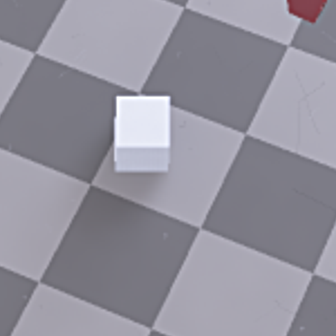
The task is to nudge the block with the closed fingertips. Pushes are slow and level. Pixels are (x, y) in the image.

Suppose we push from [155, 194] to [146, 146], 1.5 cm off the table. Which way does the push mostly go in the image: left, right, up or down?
up

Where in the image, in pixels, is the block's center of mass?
[142, 134]

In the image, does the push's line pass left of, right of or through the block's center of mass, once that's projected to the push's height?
Through it

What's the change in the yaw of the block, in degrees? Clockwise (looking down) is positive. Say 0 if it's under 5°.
0
